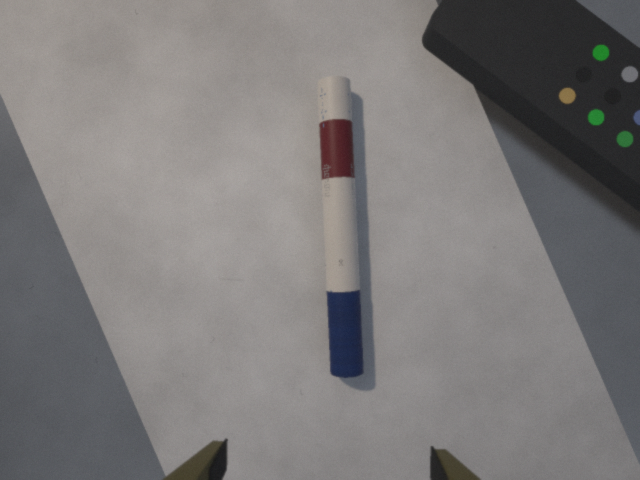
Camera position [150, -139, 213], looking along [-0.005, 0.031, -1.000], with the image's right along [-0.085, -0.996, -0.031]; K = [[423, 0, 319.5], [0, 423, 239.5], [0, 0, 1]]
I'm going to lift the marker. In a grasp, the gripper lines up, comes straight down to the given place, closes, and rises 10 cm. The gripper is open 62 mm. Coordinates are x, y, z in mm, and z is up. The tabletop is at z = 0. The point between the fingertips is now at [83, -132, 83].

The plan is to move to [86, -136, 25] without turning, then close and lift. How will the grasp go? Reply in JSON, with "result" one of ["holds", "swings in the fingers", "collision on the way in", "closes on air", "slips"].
{"result": "closes on air"}

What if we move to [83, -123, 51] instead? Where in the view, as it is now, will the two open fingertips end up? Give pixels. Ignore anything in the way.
[225, 412] and [387, 418]

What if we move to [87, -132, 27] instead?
[258, 380] and [399, 384]
